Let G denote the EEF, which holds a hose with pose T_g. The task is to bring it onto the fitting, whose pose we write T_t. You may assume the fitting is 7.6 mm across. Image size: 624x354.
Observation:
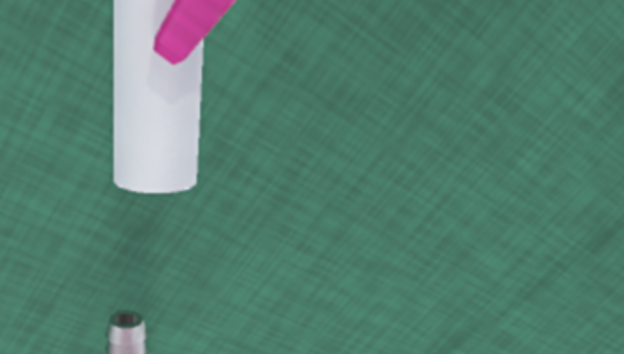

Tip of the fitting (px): x=126, y=319
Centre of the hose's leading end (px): x=154, y=182
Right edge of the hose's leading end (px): x=196, y=183
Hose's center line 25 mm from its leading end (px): x=159, y=12
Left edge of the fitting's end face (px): x=109, y=319
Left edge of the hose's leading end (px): x=113, y=181
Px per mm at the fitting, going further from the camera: 3.1
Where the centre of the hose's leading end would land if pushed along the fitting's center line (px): x=151, y=319
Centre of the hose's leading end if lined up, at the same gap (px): x=126, y=182
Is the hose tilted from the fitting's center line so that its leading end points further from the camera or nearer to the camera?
Nearer
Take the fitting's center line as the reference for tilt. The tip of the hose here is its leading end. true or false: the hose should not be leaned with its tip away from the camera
false
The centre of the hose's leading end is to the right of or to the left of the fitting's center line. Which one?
Right
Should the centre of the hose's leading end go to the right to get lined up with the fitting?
No
